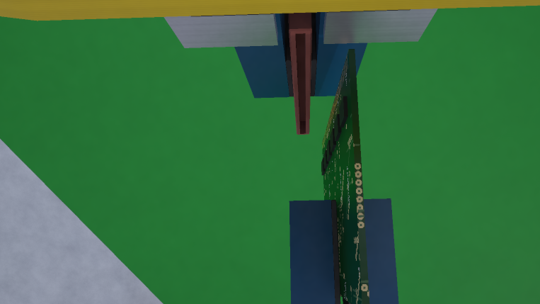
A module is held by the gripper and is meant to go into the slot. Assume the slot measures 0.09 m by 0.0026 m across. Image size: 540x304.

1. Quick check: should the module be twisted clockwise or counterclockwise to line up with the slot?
counterclockwise
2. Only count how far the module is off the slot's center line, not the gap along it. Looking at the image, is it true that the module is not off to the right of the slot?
No
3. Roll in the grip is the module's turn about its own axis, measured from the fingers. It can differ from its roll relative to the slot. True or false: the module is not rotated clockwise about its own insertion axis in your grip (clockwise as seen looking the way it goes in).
False
